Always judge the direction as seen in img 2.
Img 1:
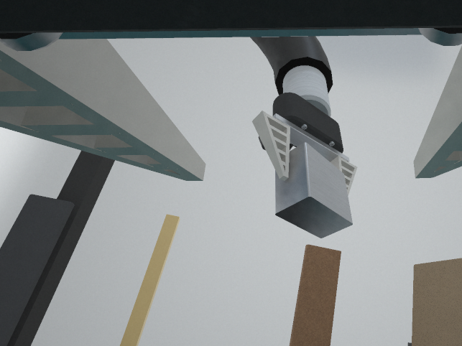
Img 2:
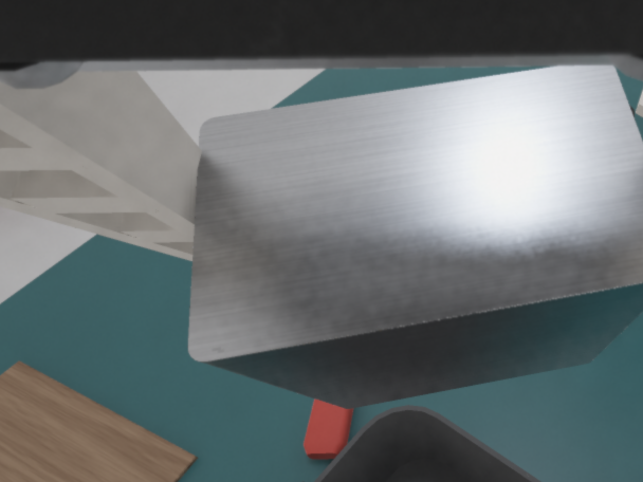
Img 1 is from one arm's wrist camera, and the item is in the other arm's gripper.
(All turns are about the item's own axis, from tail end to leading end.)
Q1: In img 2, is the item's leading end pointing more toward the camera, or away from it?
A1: away

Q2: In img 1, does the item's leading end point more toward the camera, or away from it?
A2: toward

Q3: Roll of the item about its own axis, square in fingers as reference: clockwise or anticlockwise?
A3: anticlockwise
